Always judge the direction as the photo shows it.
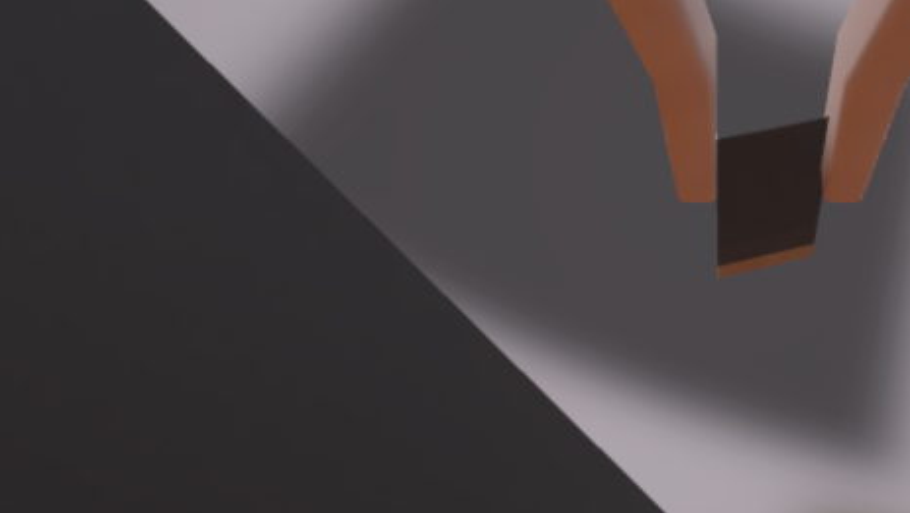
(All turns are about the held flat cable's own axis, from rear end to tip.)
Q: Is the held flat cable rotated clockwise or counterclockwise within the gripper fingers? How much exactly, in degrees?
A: Counterclockwise, 15 degrees
